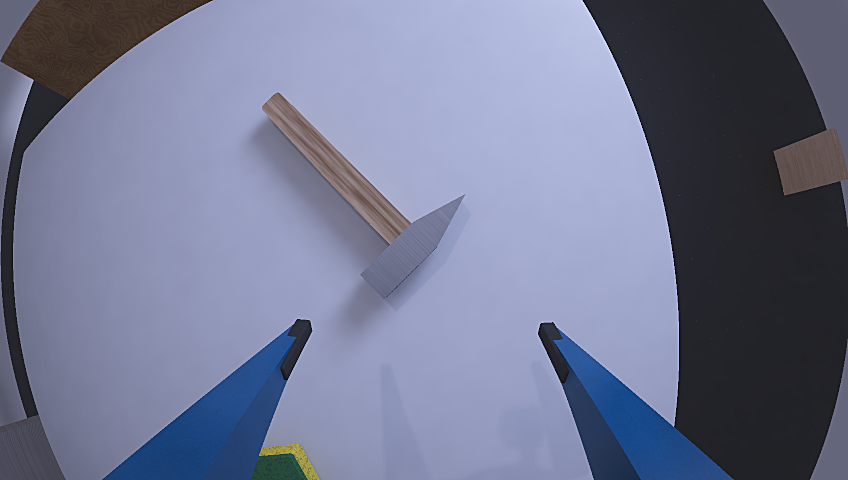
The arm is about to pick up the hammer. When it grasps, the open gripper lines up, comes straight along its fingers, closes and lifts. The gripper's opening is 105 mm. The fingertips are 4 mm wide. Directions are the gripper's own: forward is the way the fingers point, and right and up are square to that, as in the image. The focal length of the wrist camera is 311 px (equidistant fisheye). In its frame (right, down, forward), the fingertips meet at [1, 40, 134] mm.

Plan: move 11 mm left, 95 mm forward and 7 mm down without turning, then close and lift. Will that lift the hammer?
Yes.

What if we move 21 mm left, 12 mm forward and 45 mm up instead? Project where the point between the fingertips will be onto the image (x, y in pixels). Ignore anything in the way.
[375, 224]

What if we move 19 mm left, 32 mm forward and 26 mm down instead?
[391, 333]

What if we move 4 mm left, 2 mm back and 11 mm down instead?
[415, 352]

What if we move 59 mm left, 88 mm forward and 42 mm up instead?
[339, 194]

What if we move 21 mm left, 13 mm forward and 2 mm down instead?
[381, 317]

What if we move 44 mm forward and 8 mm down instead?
[425, 296]

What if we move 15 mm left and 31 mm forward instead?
[397, 295]

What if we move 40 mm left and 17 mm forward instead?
[345, 307]
